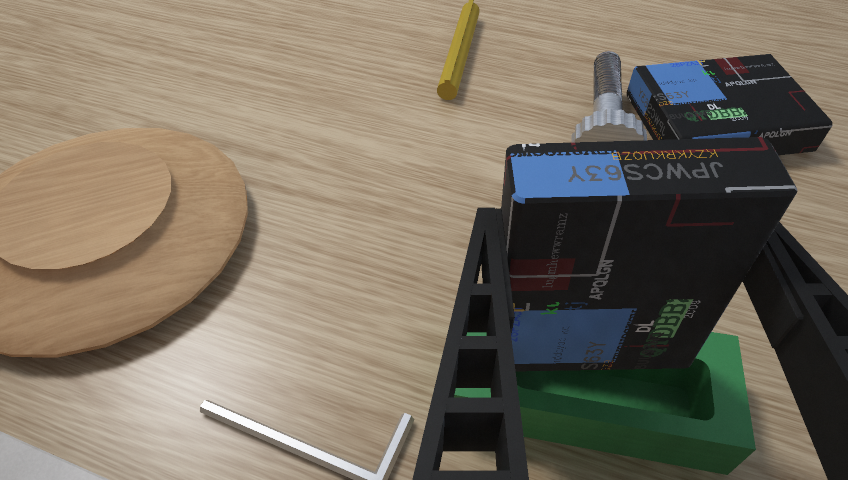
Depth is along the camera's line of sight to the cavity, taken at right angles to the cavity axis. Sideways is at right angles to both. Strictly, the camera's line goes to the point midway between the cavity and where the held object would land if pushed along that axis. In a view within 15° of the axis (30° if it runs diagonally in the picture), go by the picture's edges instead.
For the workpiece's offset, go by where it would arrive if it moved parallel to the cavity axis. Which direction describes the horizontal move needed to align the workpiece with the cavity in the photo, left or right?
Right
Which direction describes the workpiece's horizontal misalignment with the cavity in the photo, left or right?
Left
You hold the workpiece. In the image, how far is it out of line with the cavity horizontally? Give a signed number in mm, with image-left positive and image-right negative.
+8.8 mm
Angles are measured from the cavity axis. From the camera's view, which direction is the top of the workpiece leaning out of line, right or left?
Left
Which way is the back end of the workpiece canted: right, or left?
It's canted left.
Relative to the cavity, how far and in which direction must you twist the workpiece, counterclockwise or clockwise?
Twist it 11° clockwise.
